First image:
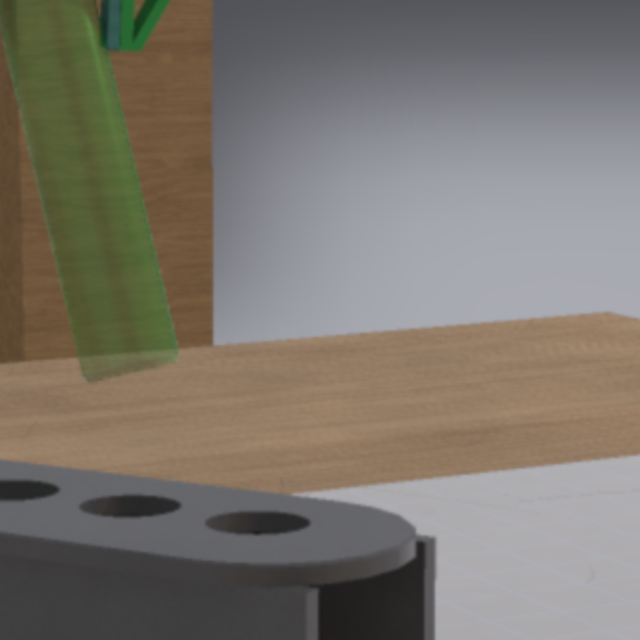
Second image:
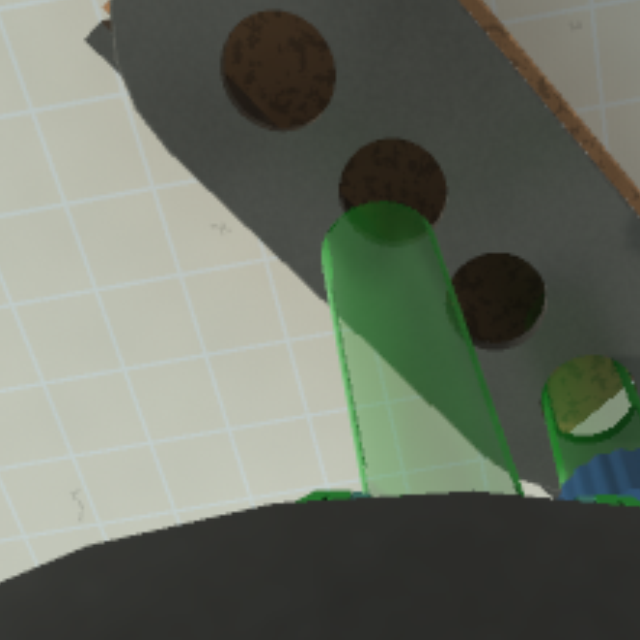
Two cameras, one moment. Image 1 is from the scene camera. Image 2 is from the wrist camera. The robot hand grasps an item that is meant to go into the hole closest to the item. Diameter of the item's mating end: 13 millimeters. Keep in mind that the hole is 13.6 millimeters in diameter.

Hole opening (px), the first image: (130, 506)
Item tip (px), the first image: (132, 372)
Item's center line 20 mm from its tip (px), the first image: (97, 223)
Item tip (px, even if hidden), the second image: (379, 250)
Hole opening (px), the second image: (393, 193)
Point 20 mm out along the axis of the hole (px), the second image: (387, 238)
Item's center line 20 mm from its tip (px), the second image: (406, 354)
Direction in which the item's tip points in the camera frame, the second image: [-0.20, -0.66, 0.73]
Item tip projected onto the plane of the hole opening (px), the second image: (385, 210)
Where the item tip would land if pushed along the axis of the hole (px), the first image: (134, 502)
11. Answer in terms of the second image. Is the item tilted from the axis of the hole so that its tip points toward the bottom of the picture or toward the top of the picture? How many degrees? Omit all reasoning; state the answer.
14° up
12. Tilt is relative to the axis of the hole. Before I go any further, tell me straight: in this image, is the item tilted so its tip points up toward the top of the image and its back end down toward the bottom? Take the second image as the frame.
Yes
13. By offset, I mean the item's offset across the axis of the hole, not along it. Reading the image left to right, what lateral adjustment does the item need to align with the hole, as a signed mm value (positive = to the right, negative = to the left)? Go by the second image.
+1.1 mm
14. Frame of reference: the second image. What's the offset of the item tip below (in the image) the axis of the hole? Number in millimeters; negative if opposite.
2.1
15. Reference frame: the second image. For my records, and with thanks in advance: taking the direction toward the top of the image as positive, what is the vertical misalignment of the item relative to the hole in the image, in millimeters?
-2.1 mm
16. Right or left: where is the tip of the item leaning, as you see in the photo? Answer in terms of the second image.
left
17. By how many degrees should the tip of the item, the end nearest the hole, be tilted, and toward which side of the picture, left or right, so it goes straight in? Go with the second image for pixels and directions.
9° to the right
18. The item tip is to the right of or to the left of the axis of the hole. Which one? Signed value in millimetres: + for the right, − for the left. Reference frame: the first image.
0.6
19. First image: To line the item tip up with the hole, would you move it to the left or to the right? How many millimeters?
0.6 mm left
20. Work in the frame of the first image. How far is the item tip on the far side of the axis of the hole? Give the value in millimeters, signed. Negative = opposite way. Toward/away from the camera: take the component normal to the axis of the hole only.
2.3
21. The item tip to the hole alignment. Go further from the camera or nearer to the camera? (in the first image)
Nearer
